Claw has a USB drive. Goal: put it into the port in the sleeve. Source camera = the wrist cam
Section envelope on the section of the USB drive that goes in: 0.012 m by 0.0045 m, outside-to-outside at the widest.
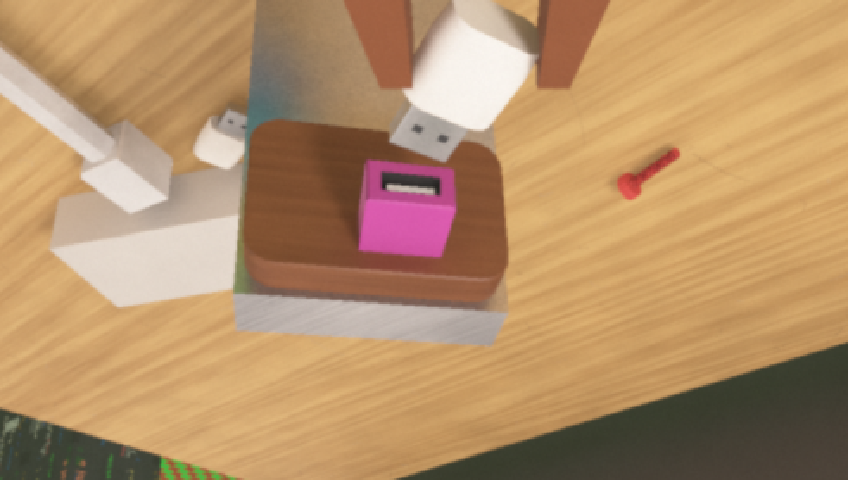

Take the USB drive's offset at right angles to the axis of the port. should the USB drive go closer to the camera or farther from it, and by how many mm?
closer to the camera, 2.9 mm
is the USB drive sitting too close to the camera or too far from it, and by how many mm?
too far from the camera, 2.9 mm
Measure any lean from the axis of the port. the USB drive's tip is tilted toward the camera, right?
yes
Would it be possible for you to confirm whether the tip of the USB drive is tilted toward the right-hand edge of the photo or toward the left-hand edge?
It is tilted toward the left-hand edge.
